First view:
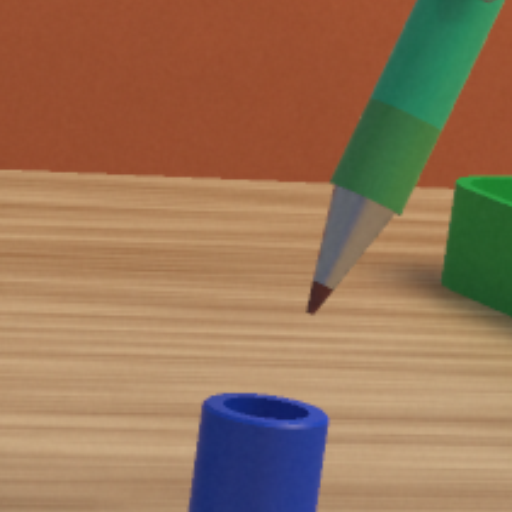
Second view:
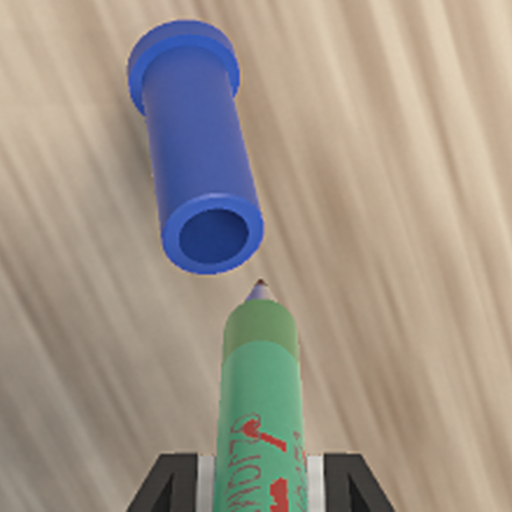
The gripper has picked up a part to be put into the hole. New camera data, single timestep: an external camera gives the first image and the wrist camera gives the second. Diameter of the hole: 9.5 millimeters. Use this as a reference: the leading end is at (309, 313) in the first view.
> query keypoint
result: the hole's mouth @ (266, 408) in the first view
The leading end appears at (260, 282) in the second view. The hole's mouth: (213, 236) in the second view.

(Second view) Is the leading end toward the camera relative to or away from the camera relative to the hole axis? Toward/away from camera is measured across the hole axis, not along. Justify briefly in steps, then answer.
The second view: leading end at (260, 282), hole at (213, 236)
The first view: leading end at (309, 313), hole at (266, 408)
Let g be the gap along the axis, d the offset away from the second view's camera, and s the offset to the right in the second view
s ≈ 4.8 mm
In the second view it looks 6.6 mm out along the axis: 0.68 g + 0.74 d - 0.02 s = 6.6
In the first view it looks 10.7 mm out along the axis: 0.97 g - 0.07 d - 0.22 s = 10.7
Solving: g = 12.0 mm, d = -2.0 mm
Final answer: Toward

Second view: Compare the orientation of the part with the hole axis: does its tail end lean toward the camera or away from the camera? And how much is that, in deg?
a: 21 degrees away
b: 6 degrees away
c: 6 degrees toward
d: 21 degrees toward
d

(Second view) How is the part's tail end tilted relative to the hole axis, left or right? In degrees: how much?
Left, 6 degrees
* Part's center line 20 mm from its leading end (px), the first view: (391, 144)
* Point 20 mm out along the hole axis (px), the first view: (290, 229)
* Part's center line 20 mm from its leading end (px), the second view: (260, 362)
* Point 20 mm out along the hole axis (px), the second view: (235, 352)
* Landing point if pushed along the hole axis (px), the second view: (246, 217)
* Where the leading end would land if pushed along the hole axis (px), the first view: (294, 420)

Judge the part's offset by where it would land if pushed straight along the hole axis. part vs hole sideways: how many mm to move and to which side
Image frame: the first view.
3.3 mm, left

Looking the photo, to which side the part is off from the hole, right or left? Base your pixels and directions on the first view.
Right

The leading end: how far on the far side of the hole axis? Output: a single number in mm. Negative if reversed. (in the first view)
-3.9

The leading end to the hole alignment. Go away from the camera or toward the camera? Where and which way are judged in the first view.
Away

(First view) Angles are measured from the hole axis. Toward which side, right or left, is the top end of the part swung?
right

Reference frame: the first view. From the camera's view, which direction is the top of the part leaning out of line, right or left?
Right
